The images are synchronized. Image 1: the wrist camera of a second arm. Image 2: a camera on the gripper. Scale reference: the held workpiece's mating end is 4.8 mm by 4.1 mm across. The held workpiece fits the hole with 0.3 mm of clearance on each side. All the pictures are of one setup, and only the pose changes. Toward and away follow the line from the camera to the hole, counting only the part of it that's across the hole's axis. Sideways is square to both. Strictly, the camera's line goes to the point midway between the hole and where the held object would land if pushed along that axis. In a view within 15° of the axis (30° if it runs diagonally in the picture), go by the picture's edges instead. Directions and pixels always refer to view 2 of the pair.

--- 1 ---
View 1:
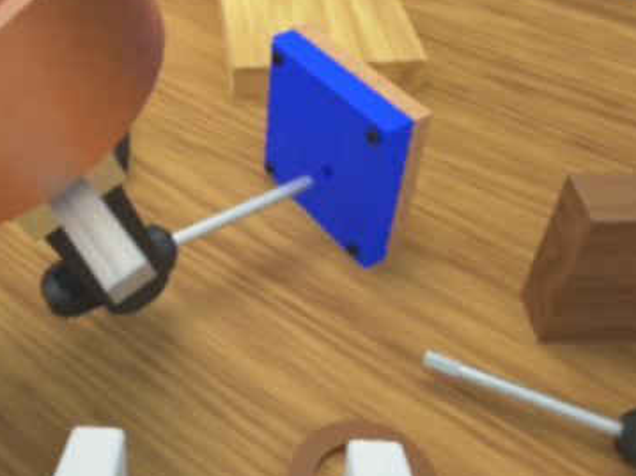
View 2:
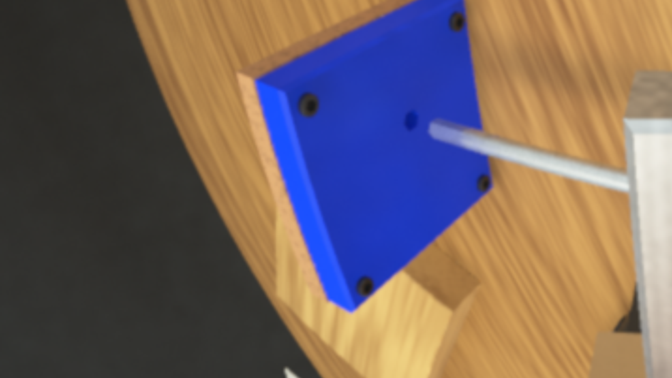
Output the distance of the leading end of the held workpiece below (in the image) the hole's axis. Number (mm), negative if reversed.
0.0
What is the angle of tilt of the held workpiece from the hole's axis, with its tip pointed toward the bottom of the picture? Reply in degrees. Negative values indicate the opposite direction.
0
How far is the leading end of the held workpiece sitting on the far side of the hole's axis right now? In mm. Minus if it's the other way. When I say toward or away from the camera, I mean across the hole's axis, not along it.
0.0
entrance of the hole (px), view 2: (411, 120)

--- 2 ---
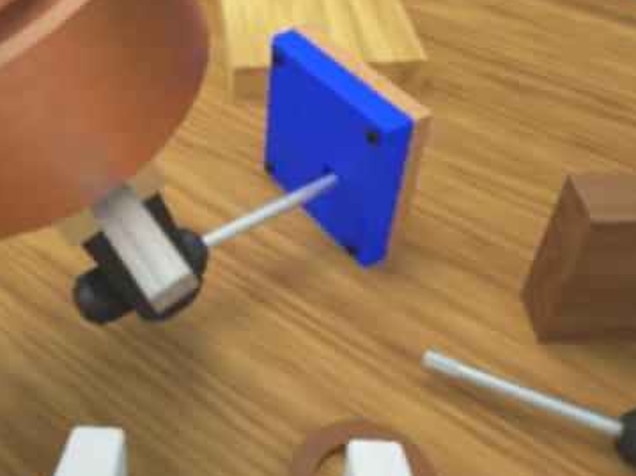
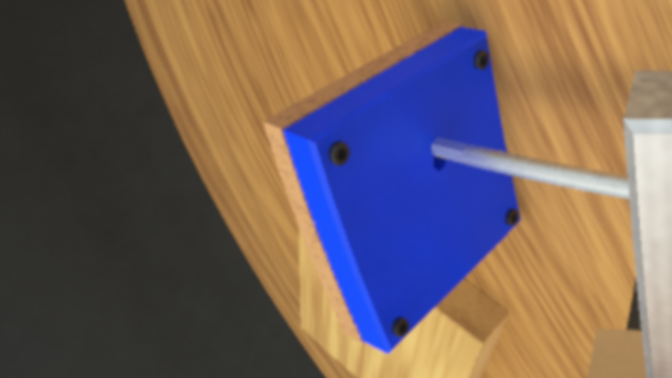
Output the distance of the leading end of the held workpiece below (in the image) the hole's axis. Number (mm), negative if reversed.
-2.9
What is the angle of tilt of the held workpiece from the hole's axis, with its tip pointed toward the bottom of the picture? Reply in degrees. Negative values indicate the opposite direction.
2
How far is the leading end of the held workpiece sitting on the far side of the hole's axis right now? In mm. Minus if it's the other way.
-3.1
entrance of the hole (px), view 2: (440, 160)

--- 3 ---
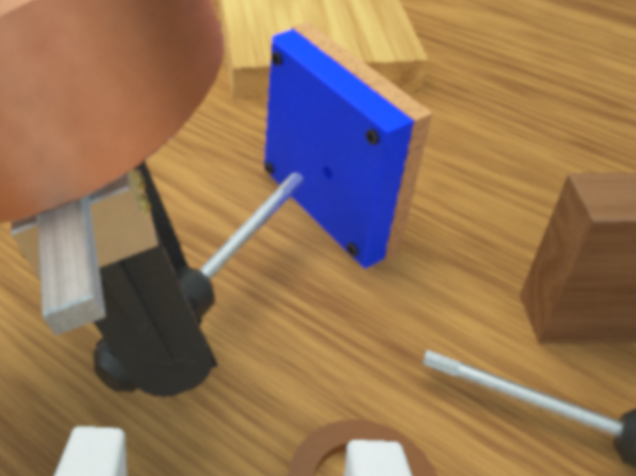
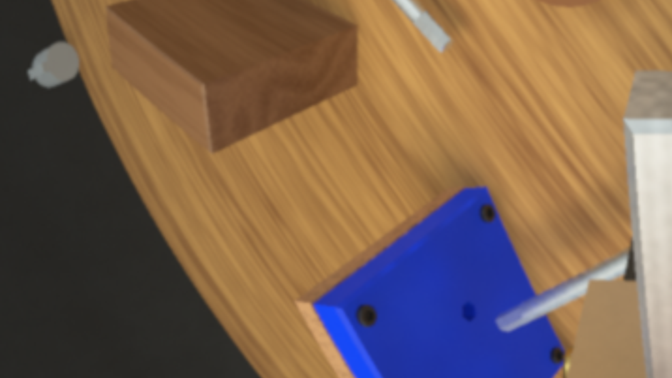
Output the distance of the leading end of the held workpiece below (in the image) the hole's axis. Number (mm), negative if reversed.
2.6
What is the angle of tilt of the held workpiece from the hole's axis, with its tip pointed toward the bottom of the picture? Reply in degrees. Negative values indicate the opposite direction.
18
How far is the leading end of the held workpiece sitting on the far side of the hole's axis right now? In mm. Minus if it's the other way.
1.6
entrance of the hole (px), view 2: (469, 311)

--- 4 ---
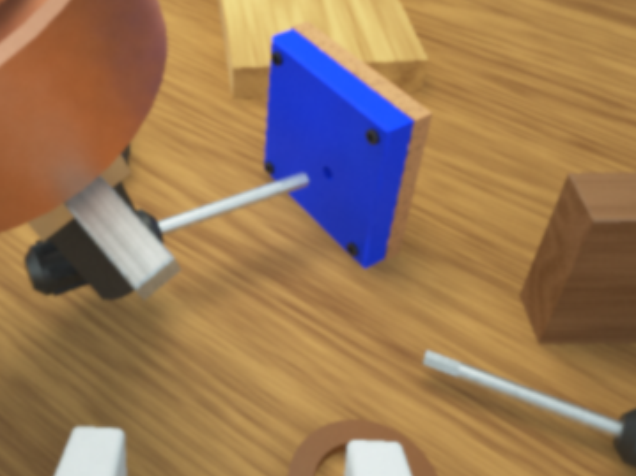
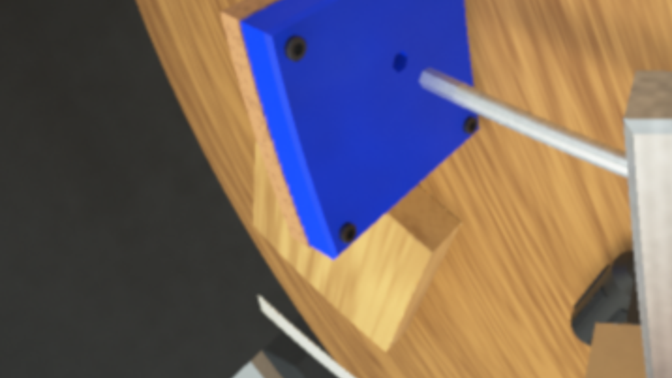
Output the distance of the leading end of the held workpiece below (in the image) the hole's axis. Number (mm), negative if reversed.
1.2
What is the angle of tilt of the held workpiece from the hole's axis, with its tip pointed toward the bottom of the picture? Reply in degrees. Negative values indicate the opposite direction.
-4
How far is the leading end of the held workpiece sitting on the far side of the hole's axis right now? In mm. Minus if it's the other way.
-1.2
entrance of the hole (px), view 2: (400, 61)

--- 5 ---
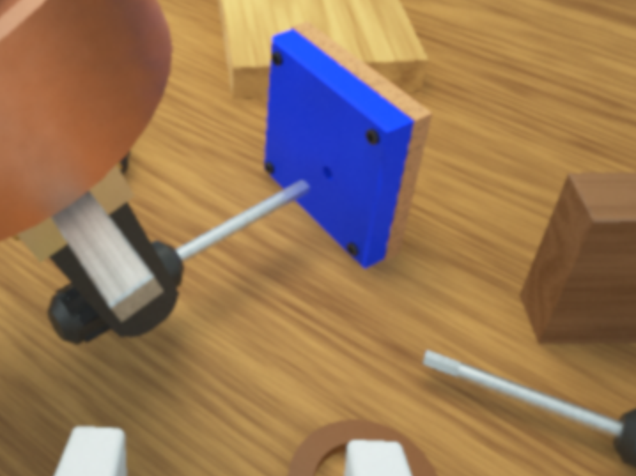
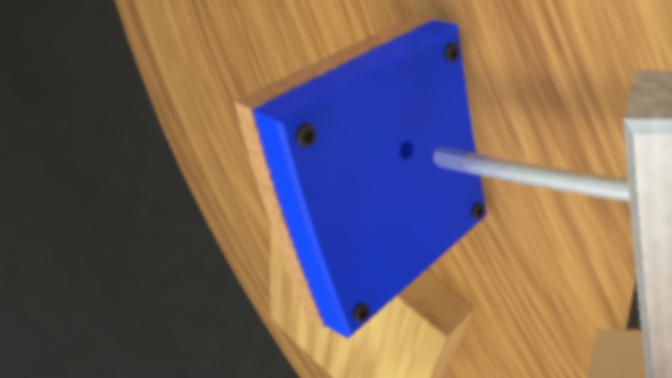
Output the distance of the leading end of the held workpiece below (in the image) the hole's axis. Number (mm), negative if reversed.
-0.9
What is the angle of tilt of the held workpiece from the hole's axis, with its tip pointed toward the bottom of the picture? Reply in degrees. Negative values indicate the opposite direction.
4
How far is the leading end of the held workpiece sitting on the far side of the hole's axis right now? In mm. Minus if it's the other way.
1.1
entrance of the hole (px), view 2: (406, 149)

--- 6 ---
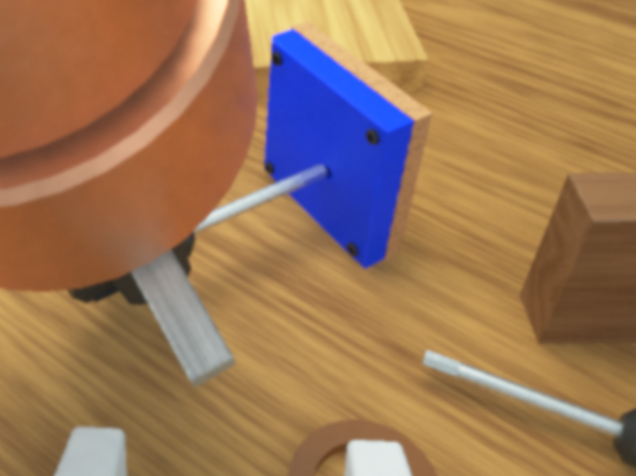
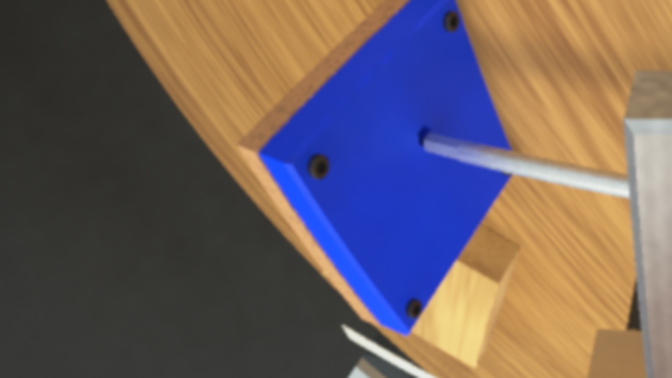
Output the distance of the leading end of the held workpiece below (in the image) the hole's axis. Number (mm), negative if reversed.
1.1
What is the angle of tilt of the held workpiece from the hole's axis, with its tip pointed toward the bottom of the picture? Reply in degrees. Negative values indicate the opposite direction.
0
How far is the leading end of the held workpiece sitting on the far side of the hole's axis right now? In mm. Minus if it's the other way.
1.9
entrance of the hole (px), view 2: (424, 136)
